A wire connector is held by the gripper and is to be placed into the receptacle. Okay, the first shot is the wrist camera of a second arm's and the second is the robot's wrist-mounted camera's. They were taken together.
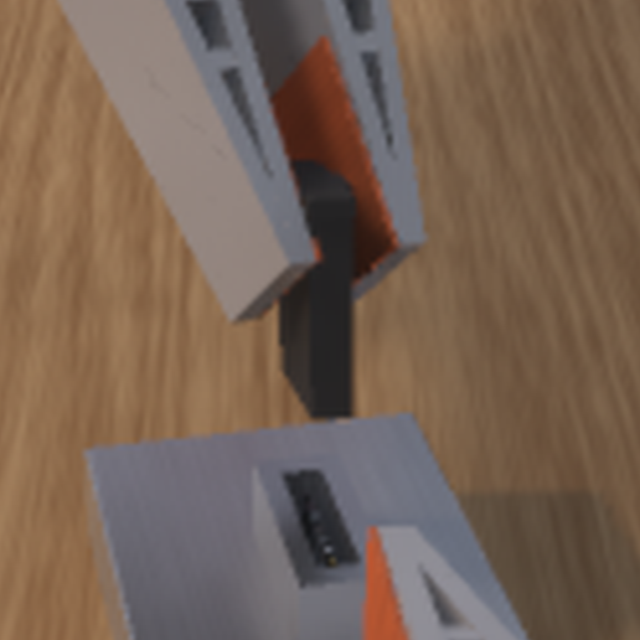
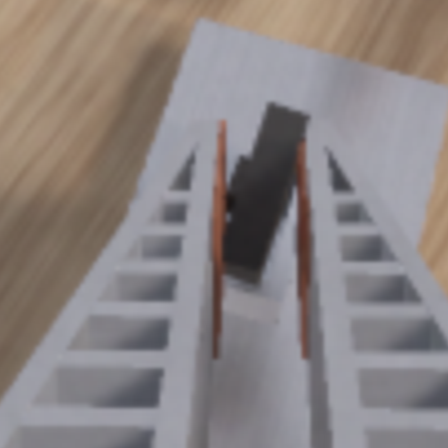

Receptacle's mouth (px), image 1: (320,516)
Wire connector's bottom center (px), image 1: (315,394)
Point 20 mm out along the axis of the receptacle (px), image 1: (328,365)
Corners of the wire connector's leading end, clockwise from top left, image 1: (280,370), (319,367), (353,418), (311,422)
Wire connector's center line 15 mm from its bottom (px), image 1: (313,261)
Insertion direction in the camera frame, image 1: [0.01, 0.83, 0.56]
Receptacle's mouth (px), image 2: (269,218)
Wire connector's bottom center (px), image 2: (263,218)
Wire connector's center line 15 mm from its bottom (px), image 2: (263,198)
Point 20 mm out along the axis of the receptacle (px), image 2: (282,156)
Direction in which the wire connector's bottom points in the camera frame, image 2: [0.00, 0.30, 0.95]
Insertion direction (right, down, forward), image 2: [-0.08, 0.52, 0.85]
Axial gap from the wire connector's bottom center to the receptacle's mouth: 12.6 mm
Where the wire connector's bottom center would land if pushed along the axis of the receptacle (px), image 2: (255,254)
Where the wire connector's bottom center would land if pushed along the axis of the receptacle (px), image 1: (311,485)
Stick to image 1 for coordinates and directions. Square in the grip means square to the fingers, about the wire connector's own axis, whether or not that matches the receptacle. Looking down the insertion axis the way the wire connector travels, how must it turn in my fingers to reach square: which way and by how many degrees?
Counterclockwise, 17.9 degrees
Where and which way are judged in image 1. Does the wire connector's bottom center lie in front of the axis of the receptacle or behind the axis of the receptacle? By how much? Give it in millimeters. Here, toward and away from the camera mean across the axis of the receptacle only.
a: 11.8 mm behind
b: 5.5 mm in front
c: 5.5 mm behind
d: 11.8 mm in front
c
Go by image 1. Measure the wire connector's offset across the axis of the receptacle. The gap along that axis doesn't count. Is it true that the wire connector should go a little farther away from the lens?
No
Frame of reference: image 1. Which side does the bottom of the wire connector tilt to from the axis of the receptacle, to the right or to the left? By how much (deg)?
3.5° right
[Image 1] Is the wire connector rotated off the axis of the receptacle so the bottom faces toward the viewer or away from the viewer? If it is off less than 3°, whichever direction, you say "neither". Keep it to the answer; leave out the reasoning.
Toward
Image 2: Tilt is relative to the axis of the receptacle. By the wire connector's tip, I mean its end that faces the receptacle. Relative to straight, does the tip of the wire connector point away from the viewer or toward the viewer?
away
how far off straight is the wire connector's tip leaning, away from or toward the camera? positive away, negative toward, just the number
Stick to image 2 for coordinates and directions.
+14.7°
